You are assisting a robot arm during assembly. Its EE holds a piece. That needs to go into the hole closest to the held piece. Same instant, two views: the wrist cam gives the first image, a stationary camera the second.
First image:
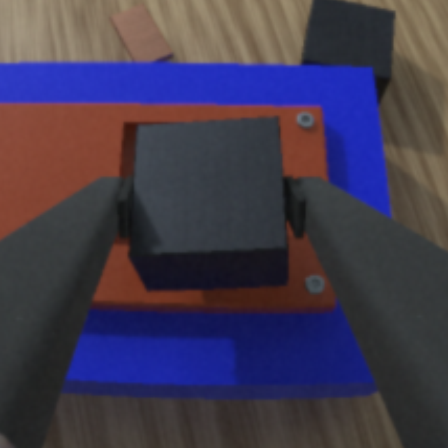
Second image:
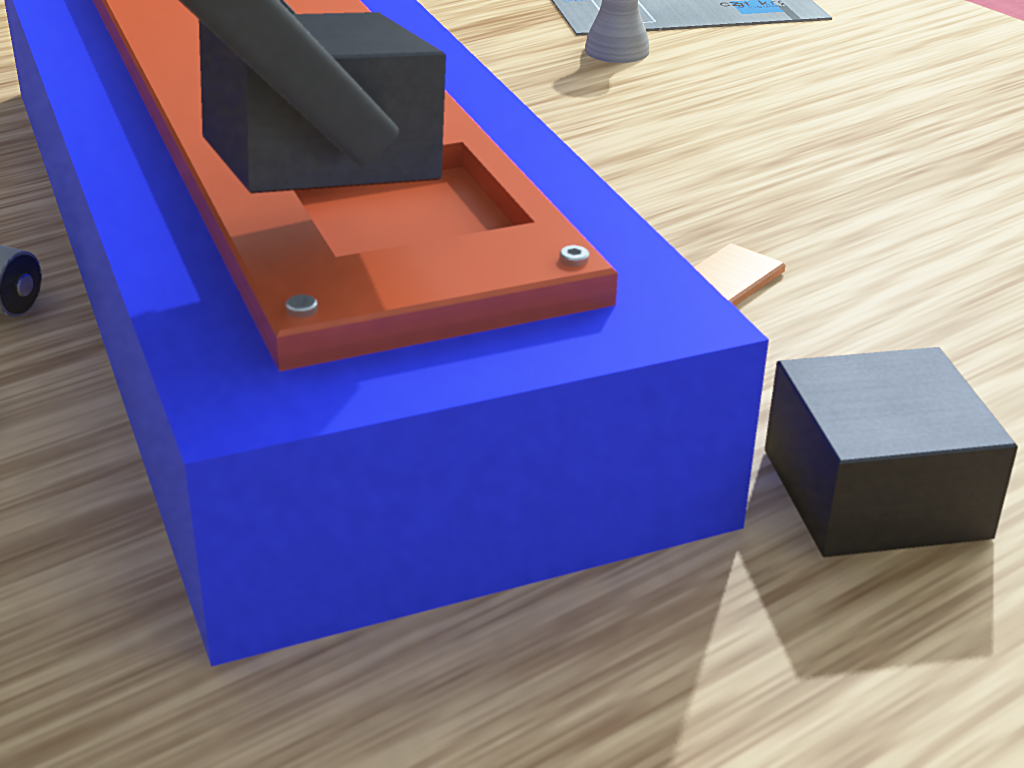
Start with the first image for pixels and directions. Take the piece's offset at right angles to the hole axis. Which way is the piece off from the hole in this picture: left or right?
right
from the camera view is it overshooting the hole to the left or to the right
to the right
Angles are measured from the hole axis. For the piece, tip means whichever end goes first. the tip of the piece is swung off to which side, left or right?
right
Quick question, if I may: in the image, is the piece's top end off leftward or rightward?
It is off 7° leftward.
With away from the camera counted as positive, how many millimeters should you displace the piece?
17.3 mm
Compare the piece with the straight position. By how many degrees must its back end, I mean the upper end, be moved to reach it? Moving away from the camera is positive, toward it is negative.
-5°
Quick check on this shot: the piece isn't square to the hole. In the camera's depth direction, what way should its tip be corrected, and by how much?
Away from the camera, 5°
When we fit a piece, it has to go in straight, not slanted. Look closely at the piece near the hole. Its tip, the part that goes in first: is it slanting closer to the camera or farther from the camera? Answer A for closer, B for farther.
A
